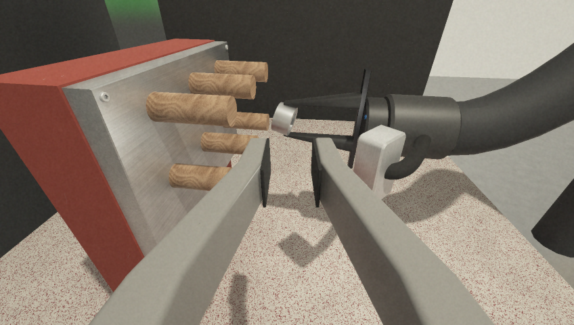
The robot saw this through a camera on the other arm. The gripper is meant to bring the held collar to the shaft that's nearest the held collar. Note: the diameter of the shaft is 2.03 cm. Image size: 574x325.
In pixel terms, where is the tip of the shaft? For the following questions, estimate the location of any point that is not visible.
(267, 122)
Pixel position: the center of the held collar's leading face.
(276, 116)
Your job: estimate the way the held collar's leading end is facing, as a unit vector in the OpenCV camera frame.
[-0.93, -0.35, 0.11]
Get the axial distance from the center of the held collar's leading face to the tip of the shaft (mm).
10.3 mm
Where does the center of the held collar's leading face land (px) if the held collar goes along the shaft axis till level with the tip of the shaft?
(268, 115)
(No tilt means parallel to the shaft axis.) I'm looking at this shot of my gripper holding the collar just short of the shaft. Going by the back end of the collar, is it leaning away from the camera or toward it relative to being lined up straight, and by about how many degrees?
Toward the camera, 4°
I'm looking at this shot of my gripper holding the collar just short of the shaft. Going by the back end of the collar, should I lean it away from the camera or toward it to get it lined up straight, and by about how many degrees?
Away from the camera, 4°
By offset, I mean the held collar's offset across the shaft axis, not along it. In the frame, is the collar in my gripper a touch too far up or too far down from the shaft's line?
up
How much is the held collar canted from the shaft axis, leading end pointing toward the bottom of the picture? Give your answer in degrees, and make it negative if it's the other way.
-16
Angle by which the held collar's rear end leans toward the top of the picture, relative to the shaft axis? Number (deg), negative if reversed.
-16
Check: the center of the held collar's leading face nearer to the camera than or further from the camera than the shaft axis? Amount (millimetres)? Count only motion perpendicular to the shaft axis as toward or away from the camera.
Hard to tell from this view: probably between 5.0 mm nearer and 22.0 mm further. I'd look again from closer, or from another side.
